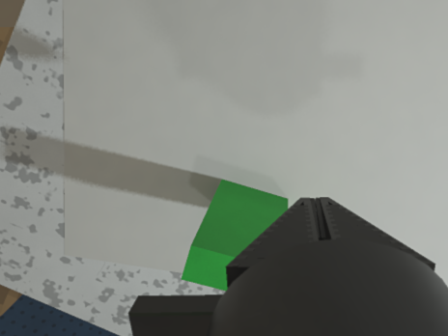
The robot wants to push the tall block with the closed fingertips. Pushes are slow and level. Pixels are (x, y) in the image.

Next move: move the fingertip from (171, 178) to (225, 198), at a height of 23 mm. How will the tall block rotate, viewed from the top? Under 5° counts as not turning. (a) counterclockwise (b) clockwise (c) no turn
b

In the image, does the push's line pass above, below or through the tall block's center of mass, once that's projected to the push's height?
Above it

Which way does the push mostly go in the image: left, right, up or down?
right
